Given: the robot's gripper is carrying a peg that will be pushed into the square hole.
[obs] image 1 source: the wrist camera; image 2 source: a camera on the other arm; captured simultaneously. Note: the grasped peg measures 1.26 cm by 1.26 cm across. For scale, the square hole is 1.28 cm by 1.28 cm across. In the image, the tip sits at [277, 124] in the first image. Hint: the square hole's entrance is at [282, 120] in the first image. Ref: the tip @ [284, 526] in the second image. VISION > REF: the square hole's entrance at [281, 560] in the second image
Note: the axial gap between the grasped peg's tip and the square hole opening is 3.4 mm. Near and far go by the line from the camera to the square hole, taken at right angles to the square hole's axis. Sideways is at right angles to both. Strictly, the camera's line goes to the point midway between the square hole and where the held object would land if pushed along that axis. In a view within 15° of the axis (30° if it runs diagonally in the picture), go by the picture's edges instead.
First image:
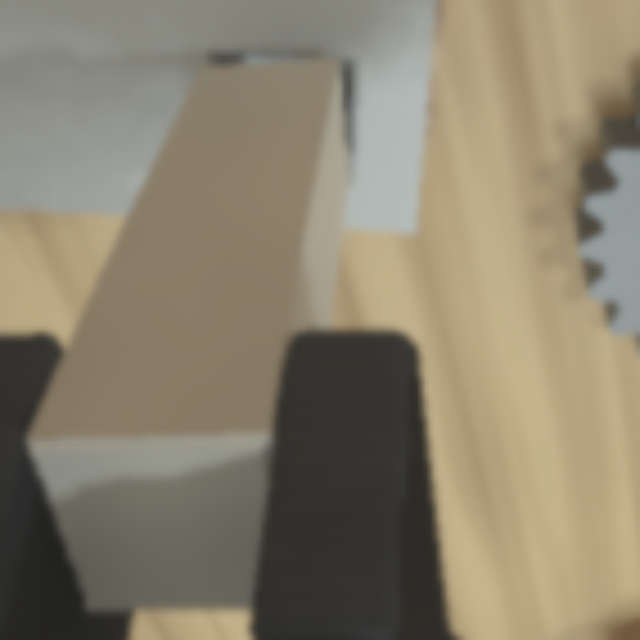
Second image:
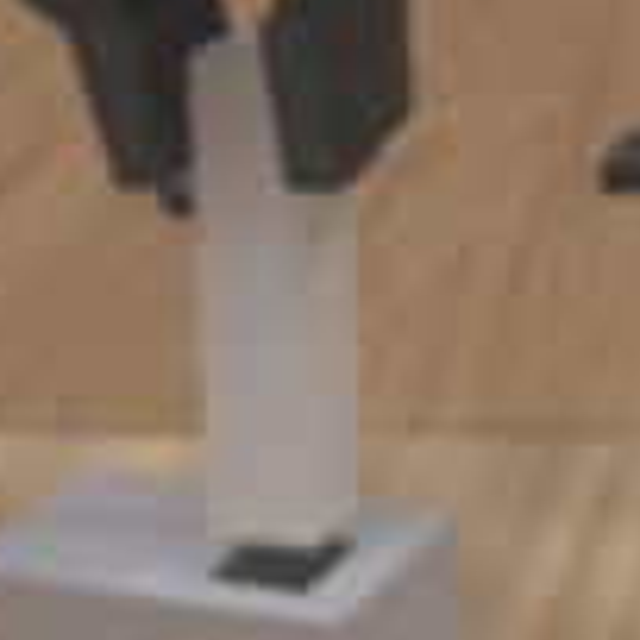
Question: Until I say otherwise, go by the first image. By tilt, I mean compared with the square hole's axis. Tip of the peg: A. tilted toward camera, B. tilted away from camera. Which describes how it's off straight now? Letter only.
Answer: B
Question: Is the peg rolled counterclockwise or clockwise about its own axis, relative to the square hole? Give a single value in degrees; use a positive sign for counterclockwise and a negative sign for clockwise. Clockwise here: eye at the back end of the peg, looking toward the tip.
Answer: 6.2
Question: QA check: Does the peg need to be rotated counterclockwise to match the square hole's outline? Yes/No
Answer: No
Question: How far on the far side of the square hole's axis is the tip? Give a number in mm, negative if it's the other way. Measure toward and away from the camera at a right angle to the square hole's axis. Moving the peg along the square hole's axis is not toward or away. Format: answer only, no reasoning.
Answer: -1.5
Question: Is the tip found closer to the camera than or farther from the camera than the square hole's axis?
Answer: closer
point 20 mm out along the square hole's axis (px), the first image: [248, 244]
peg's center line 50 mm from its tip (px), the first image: [176, 498]
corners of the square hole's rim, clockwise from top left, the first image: [215, 57], [351, 65], [346, 180], [219, 172]
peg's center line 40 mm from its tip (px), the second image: [274, 167]
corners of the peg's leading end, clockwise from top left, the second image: [214, 536], [258, 505], [353, 516], [312, 548]
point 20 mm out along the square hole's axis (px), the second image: [260, 393]
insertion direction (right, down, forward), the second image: [0.12, 0.88, 0.45]
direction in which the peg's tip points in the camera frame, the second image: [0.03, 0.93, 0.37]
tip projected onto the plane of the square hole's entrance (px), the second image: [288, 554]
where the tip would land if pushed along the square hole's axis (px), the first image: [282, 106]
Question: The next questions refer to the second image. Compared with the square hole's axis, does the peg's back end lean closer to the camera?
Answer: no
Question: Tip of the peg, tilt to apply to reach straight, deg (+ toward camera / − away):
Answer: -5.3°
